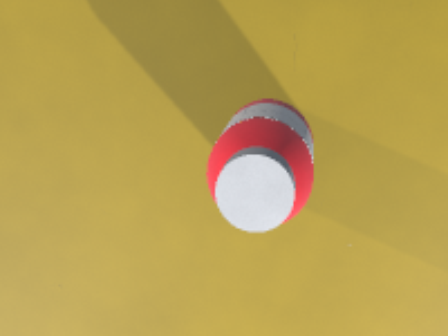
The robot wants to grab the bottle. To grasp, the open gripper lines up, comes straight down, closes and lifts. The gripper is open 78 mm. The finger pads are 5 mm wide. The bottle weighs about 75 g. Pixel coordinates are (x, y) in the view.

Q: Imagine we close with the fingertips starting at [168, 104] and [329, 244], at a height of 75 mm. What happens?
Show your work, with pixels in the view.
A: Way in: clear.
The fingers overlap it by 17 mm from their tips.
Width at the pads: 28 mm
Once gripped, the pads press on it about 15° from head-on.
Weight: about 75 g
Center of mass: [263, 163], 0 mm horizontally from the middle of where it's gripped
The pads can hold that.
Answer: It's held firmly, and lifts cleanly.
